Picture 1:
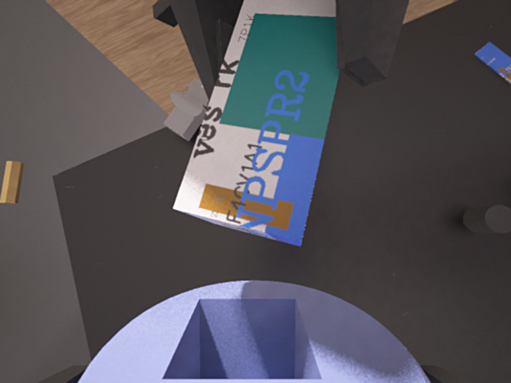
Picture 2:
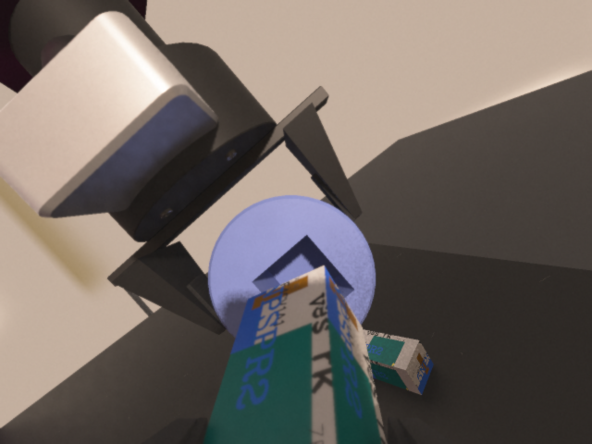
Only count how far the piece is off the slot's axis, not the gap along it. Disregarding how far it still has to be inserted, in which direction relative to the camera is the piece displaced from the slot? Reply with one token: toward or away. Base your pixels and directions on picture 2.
away
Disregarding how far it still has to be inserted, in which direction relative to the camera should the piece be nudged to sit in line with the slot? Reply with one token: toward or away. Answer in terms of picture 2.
toward
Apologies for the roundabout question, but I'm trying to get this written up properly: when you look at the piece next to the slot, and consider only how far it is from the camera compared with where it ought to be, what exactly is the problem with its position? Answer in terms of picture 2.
It's too far from the camera
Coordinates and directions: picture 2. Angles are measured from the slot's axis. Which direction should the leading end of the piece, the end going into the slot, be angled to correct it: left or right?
left
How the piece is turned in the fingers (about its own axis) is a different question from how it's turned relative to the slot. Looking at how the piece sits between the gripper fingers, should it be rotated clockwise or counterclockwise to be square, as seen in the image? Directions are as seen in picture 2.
Clockwise
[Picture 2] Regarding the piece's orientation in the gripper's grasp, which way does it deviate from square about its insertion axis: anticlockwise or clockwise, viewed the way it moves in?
Anticlockwise
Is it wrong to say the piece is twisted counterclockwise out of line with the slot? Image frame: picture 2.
Yes
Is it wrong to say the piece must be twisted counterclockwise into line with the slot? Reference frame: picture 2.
No
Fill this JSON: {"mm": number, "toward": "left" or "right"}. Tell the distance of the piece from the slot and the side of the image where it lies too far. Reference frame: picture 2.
{"mm": 1.0, "toward": "right"}
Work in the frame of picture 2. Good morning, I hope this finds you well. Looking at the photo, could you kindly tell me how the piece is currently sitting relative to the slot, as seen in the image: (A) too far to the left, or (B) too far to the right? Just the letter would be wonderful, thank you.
B
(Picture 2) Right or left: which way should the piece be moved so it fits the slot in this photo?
left
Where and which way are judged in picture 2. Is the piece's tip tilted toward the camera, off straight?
Yes.
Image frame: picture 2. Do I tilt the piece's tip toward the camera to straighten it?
No.
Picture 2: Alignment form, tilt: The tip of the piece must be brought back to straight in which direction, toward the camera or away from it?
The tip must be brought back 21° away from the camera.
